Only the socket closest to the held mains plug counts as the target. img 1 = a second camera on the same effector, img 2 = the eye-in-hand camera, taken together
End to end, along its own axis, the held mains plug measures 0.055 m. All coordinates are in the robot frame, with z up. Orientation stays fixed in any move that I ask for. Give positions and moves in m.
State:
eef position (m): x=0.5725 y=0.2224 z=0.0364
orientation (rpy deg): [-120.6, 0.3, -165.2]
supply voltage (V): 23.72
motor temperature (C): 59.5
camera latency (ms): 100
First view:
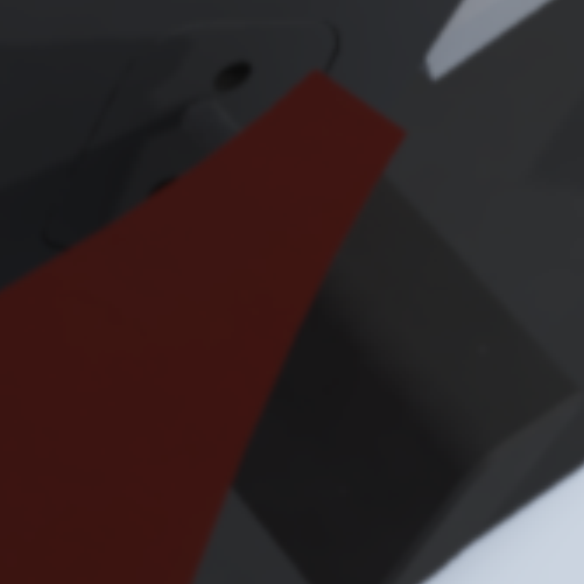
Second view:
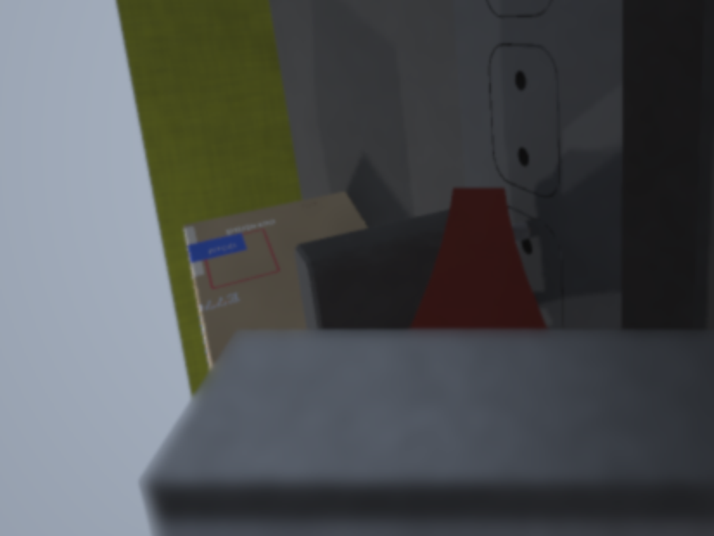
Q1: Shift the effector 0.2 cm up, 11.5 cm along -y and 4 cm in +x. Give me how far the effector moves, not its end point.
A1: x=0.0400 y=-0.1150 z=0.0020
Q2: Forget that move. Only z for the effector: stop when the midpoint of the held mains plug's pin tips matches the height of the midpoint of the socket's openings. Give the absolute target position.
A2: x=0.5725 y=0.2224 z=0.0362
